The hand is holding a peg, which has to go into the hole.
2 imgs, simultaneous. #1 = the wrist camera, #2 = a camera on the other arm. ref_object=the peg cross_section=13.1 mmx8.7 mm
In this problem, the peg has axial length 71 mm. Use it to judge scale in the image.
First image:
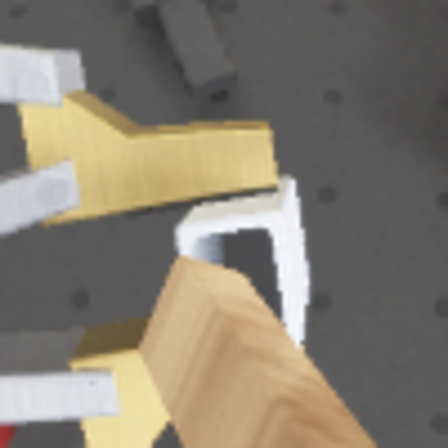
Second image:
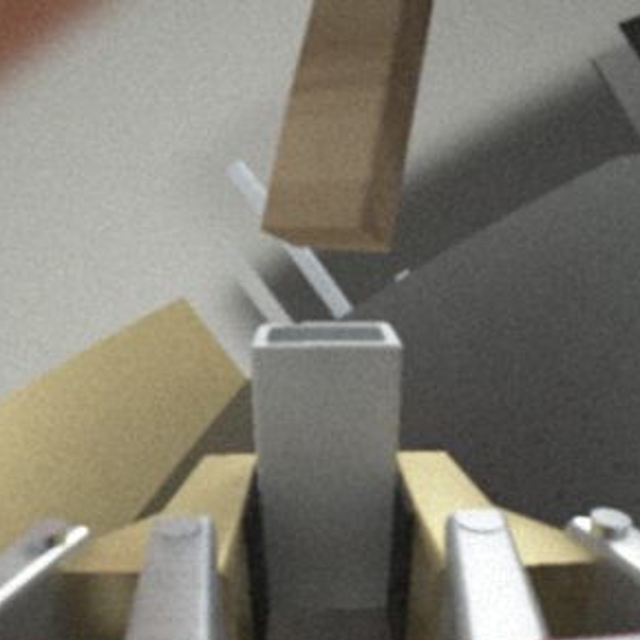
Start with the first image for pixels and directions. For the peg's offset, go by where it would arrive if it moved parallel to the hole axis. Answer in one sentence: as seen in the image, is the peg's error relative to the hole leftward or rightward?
Its error is leftward.
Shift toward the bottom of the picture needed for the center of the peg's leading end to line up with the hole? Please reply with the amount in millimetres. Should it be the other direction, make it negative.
0
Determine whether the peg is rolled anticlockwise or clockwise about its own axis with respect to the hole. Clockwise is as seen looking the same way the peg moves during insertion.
clockwise
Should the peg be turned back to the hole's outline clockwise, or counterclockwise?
counterclockwise
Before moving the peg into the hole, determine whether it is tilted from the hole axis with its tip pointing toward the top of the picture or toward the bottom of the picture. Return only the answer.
up
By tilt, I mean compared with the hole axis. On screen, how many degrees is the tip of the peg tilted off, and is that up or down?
9°, up
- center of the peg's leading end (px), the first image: [191, 314]
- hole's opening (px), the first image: [238, 287]
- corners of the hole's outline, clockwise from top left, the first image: [188, 237], [271, 224], [288, 338], [207, 349]
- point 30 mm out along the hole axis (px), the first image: [214, 347]
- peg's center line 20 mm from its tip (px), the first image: [232, 382]
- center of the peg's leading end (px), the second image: [324, 239]
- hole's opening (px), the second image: [325, 333]
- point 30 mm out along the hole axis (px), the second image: [324, 97]
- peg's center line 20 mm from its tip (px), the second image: [354, 92]
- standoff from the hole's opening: 12 mm
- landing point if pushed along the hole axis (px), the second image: [325, 341]
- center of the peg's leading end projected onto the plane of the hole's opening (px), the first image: [202, 292]
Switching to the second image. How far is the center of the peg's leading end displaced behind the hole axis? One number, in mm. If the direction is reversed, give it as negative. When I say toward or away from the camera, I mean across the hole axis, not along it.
-5
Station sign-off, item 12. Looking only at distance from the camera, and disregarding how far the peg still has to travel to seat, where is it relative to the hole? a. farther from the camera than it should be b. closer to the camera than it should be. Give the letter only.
b
